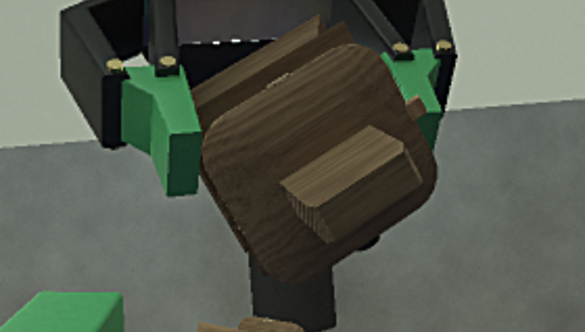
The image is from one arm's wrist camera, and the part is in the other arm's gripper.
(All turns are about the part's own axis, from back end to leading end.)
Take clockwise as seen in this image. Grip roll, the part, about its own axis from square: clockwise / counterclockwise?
counterclockwise
